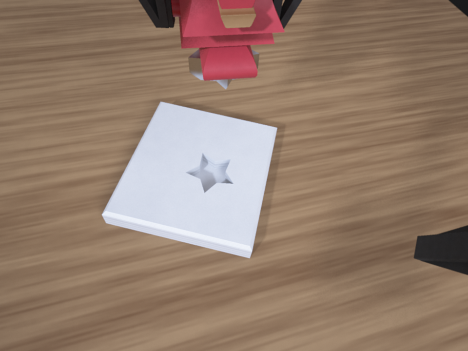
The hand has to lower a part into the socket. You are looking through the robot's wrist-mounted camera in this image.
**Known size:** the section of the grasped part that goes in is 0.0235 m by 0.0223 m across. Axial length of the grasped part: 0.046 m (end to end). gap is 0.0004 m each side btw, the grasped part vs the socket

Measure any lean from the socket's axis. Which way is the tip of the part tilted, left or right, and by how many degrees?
Right, 3 degrees
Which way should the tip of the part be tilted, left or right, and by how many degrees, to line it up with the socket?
Left, 3 degrees
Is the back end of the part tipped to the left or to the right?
left
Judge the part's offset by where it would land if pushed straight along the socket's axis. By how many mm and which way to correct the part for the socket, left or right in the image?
2.5 mm left
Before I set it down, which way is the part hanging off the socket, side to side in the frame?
Right
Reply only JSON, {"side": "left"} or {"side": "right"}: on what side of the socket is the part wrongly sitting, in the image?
{"side": "right"}
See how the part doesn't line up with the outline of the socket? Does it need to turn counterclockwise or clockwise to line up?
clockwise
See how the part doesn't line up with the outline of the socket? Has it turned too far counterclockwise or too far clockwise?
counterclockwise
